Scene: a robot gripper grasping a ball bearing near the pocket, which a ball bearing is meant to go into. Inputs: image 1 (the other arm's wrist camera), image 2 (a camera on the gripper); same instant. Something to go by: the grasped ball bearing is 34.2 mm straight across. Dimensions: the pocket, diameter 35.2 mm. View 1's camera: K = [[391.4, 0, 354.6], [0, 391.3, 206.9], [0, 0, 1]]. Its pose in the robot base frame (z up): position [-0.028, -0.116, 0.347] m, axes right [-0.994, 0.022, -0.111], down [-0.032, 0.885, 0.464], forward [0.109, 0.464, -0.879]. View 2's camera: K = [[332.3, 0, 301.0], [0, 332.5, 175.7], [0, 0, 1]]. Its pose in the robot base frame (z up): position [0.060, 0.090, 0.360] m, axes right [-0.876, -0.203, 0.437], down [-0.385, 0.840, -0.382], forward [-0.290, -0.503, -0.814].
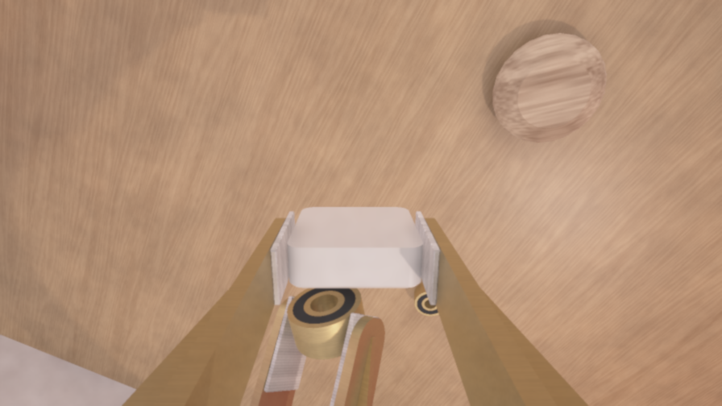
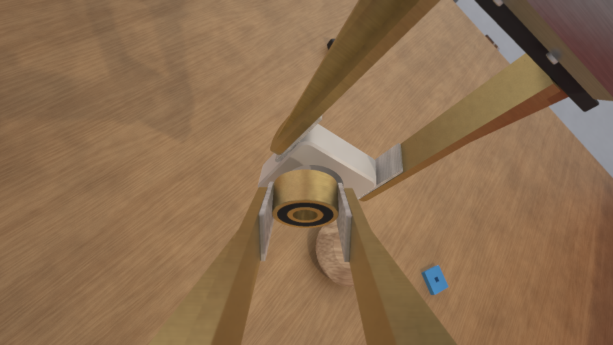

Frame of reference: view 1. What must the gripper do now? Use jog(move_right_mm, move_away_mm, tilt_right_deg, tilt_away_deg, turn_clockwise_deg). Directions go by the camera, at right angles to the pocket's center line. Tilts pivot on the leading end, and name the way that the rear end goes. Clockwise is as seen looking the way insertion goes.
jog(13.0, 10.6, -10, -4, 0)
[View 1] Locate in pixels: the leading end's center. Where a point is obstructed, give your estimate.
(324, 302)
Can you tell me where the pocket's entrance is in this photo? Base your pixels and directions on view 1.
(351, 262)
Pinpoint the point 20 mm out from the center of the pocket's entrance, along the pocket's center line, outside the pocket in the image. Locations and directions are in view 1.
(351, 300)
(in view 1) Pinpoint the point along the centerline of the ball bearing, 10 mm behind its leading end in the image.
(328, 320)
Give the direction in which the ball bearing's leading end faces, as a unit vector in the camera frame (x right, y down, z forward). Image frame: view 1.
[-0.17, -0.92, -0.36]
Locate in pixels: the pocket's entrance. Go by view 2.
(314, 184)
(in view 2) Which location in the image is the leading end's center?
(305, 186)
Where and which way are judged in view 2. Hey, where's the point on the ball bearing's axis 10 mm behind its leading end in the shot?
(305, 203)
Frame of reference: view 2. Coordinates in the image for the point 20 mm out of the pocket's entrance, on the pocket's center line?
(311, 211)
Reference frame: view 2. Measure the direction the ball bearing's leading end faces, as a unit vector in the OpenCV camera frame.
[0.02, -0.85, 0.52]
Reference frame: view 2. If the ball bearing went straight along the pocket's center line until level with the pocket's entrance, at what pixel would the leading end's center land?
(308, 166)
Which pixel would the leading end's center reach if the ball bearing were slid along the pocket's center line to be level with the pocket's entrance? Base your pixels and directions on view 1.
(323, 272)
